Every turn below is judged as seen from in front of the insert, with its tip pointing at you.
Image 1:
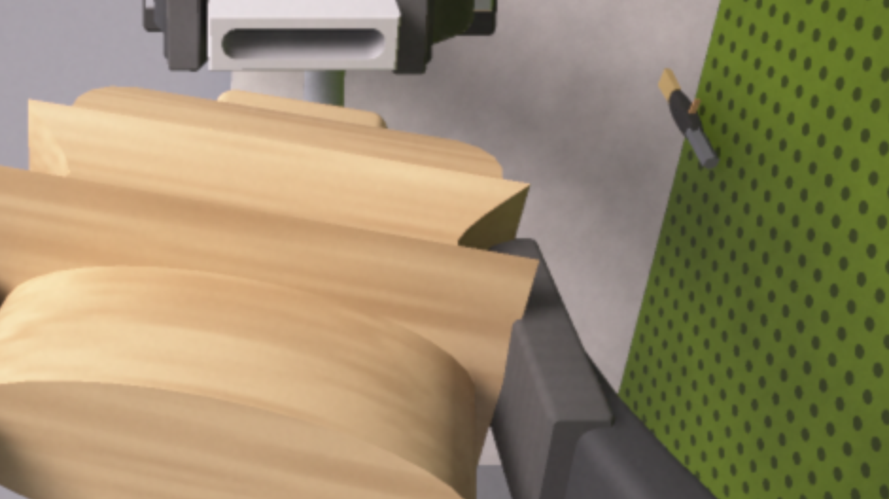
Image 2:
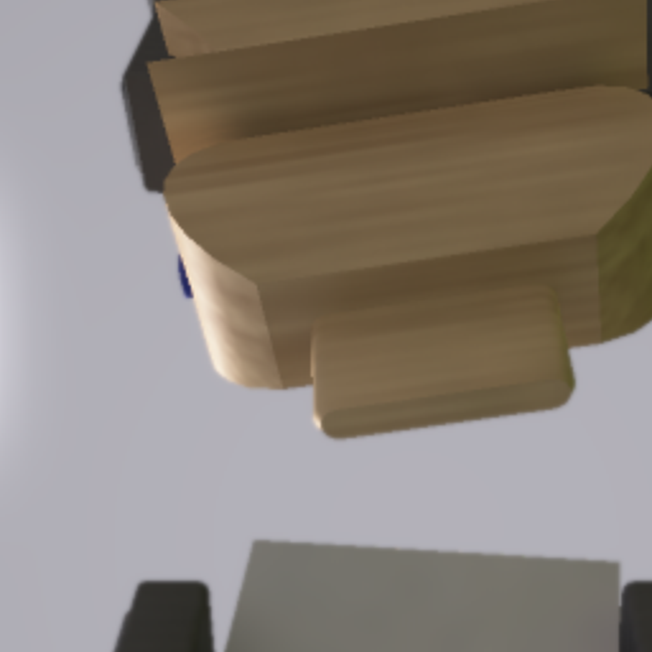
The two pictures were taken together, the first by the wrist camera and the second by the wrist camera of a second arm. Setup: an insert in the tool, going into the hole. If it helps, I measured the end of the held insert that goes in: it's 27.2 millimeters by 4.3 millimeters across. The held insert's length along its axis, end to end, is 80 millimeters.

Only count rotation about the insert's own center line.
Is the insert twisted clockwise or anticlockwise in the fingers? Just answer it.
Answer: Anticlockwise

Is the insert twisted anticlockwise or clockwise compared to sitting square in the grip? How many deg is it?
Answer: 6 deg anticlockwise
